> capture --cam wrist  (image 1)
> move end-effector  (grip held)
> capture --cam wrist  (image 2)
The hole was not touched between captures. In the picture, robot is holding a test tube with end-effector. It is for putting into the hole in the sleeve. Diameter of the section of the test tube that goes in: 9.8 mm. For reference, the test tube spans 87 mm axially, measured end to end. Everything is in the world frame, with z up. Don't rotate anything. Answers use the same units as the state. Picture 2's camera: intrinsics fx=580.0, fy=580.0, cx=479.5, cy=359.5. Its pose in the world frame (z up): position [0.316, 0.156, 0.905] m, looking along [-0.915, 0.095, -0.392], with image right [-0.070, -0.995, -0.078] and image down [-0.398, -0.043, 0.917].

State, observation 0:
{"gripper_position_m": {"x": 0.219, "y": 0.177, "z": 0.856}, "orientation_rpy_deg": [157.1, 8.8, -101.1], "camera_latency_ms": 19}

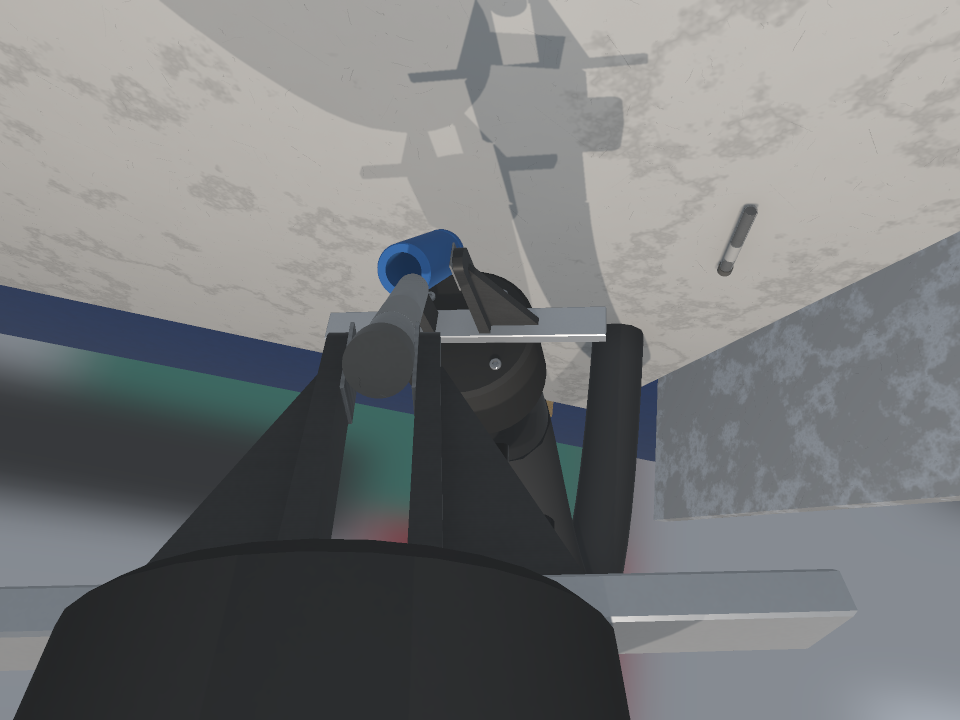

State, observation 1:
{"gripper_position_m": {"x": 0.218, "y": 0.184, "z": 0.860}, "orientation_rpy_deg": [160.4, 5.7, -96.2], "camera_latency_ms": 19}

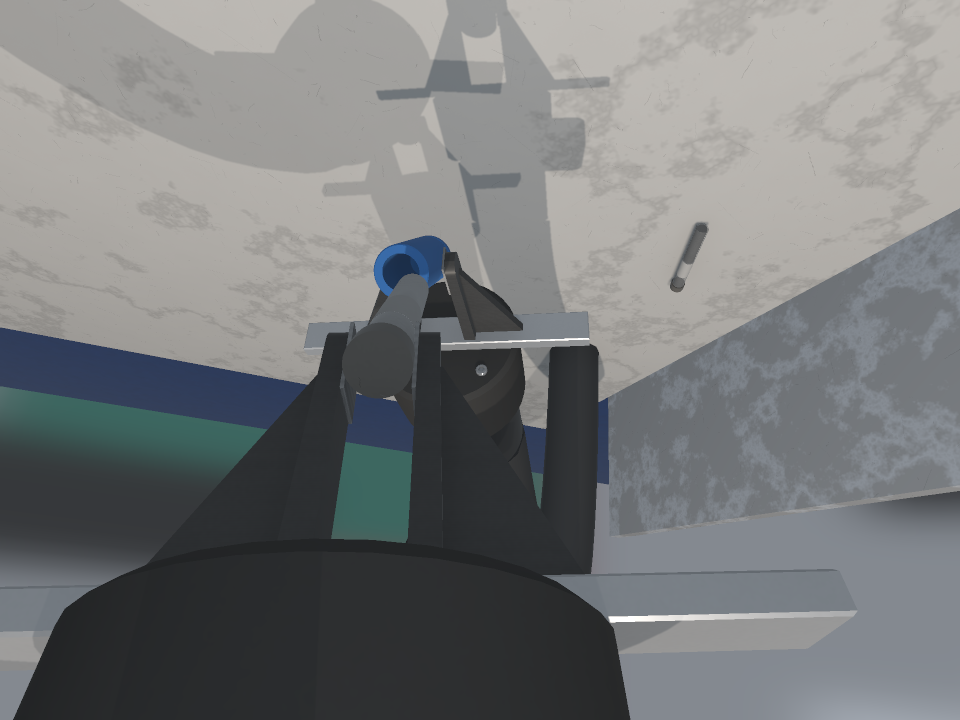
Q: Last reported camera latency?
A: 19 ms
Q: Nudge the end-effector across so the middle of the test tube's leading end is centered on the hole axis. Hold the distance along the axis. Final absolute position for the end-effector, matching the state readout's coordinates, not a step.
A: {"x": 0.220, "y": 0.190, "z": 0.857}
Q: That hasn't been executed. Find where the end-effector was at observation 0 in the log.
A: {"x": 0.219, "y": 0.177, "z": 0.856}
